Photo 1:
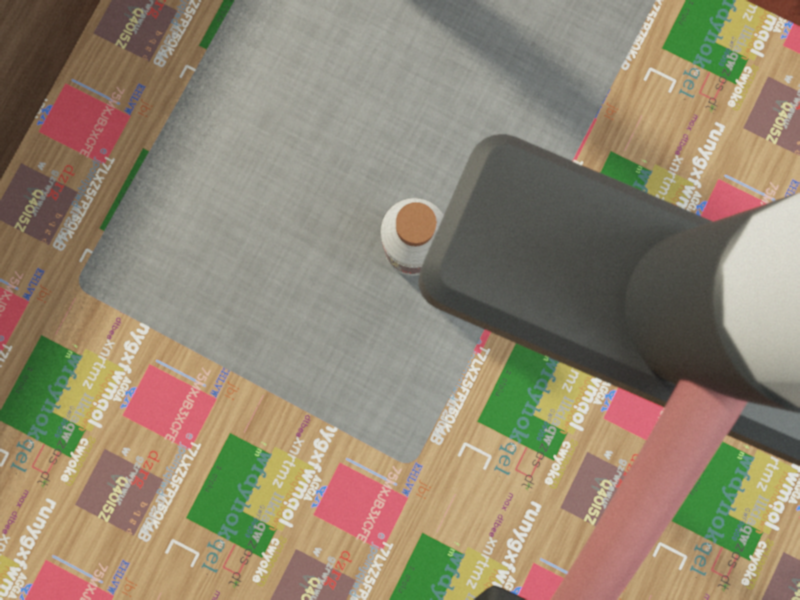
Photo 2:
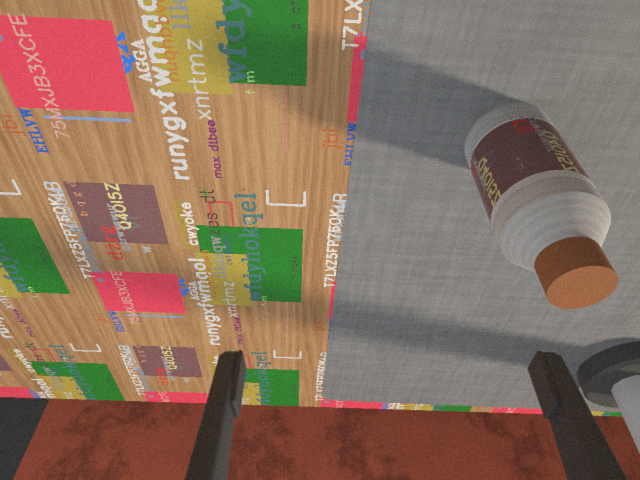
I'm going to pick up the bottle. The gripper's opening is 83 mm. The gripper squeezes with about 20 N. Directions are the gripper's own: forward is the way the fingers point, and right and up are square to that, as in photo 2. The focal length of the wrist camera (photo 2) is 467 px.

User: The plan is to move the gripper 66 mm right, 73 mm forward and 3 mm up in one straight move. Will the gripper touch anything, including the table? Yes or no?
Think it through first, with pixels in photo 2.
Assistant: Path of the gripper's tip: (387, 358) to (539, 192)
Height above the table: 168 mm to 95 mm
Nothing is in the way.
Answer: No
